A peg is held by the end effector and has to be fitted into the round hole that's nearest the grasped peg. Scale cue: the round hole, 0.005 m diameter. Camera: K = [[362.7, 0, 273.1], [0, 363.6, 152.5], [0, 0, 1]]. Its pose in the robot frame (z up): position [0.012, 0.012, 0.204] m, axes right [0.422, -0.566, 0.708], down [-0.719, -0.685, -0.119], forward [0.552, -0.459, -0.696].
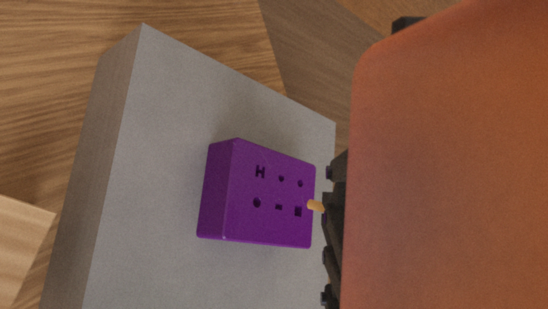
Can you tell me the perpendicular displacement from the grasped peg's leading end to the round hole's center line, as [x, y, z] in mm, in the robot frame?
[-2.0, 4.7, 0.0]

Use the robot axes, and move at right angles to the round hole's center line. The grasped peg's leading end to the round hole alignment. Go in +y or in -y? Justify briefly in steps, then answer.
Move down in the image ≈ -1.4 mm, along [-0.77, -0.63, 0.00]
Move away from the camera ≈ -4.9 mm, along [0.63, -0.77, 0.00]
y: -1.4 × -0.63 + -4.9 × -0.77 = 4.7 mm
Answer: +y

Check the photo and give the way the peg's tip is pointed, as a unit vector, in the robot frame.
[0.08, 0.25, -0.97]

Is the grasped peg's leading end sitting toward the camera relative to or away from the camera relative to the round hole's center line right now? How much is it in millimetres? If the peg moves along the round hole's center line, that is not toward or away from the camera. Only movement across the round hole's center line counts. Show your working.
Tip at (308, 203), round hole at (257, 202)
Gap along the axis ≈ 27.5 mm
Pushed straight in, it lands at (264, 205)
Its miss has a component of 7.4 px away from the camera
Scale that way ≈ 1.51 px/mm
Offset = 7.4 / 1.51 = 4.9 mm
Answer: away, 4.9 mm

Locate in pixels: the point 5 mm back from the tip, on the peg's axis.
(318, 206)

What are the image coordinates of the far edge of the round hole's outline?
(260, 202)

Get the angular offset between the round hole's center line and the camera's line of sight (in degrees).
43°

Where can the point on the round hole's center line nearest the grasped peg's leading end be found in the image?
(300, 200)
